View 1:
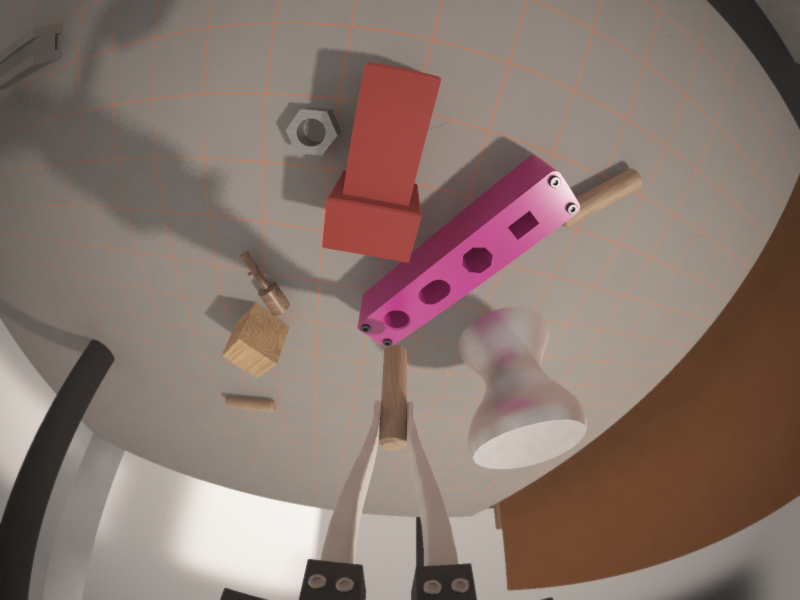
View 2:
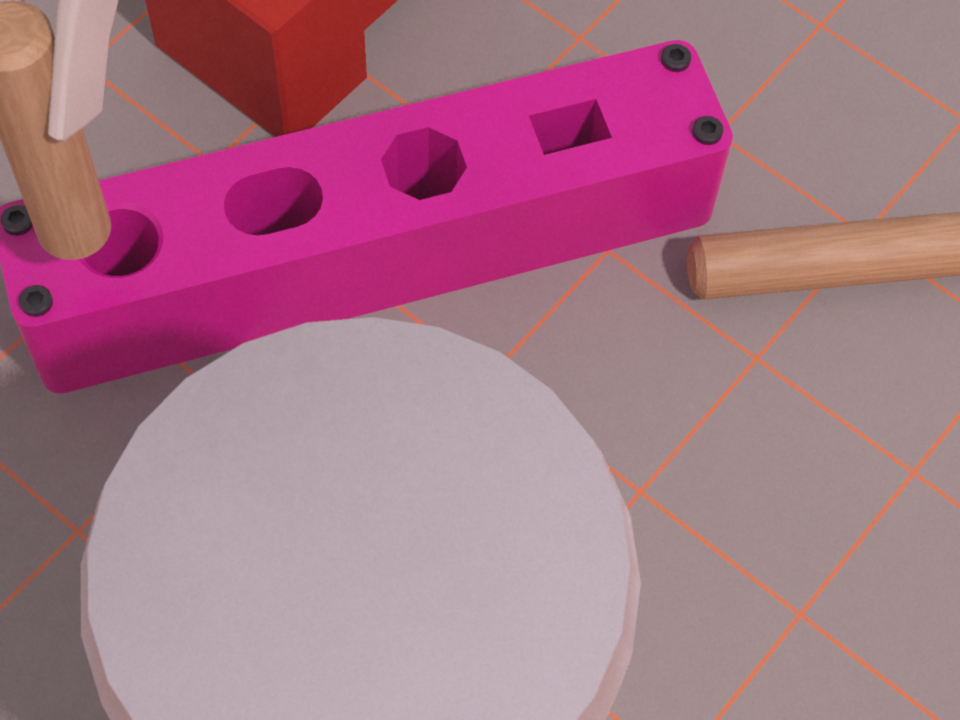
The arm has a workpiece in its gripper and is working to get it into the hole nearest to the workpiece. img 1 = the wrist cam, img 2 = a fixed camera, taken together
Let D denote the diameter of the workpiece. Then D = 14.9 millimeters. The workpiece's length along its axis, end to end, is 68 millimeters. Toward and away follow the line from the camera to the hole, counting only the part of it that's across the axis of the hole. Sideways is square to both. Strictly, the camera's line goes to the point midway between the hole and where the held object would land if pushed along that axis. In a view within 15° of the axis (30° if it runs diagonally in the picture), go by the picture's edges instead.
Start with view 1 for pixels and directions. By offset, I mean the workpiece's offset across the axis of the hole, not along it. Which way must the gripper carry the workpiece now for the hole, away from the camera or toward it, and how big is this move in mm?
Toward the camera, 10.2 mm.

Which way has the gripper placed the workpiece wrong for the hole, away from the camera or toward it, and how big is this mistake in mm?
Away from the camera, 10.2 mm.
